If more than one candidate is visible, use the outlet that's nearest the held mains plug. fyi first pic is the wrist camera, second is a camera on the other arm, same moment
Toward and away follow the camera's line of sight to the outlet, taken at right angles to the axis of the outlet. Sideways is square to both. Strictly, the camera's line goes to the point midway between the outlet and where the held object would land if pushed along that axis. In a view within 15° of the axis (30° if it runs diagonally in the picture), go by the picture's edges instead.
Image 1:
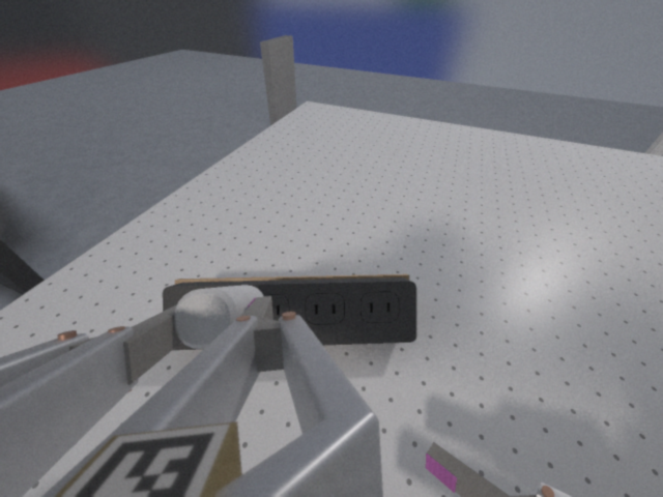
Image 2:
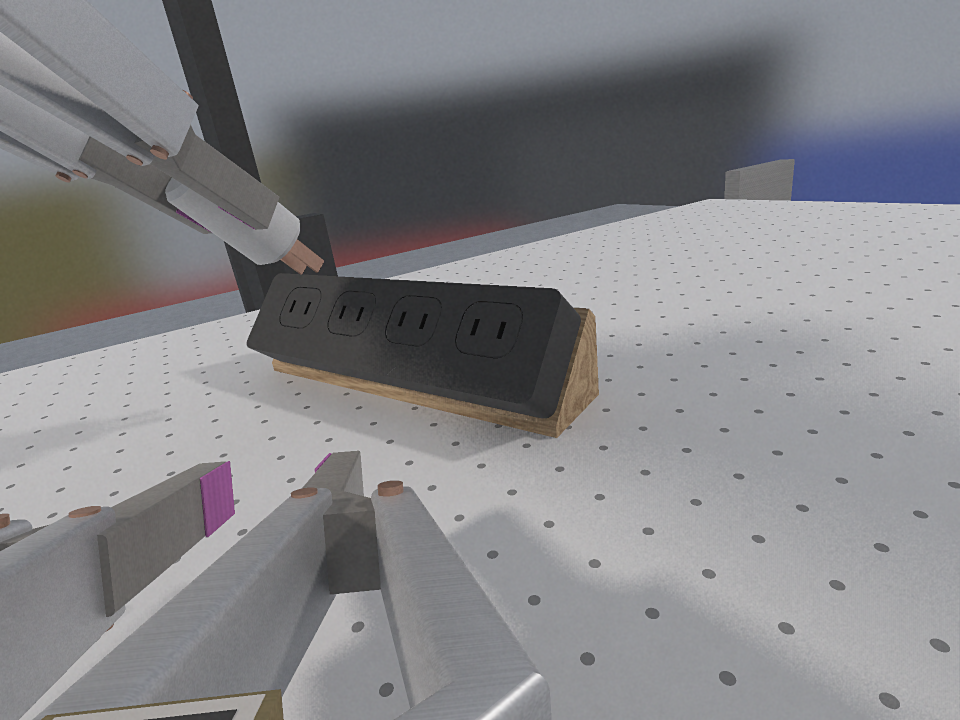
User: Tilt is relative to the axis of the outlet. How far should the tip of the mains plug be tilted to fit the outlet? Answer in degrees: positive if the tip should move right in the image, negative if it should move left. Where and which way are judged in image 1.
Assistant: -6°

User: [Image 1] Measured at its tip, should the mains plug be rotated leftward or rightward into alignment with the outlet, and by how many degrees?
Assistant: Leftward, 6°

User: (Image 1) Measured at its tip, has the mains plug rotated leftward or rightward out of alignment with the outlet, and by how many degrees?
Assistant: Rightward, 6°

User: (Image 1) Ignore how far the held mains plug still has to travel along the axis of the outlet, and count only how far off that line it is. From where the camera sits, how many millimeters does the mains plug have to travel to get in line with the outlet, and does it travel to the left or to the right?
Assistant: 5.2 mm, to the right

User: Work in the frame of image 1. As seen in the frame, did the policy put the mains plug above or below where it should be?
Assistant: Above

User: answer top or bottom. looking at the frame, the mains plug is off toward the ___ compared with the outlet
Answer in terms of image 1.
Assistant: top

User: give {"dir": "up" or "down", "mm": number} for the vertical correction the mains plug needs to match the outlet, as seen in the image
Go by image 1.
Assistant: {"dir": "down", "mm": 10.3}

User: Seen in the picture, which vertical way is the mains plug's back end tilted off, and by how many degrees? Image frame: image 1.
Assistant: Up, 7°

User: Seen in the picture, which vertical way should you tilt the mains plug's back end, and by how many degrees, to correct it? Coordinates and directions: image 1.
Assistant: Down, 7°
